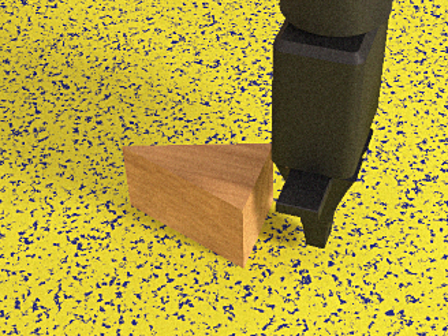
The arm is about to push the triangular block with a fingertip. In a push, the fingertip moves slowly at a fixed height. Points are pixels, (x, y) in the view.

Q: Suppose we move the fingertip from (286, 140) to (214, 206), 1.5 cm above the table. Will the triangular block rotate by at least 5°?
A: Yes
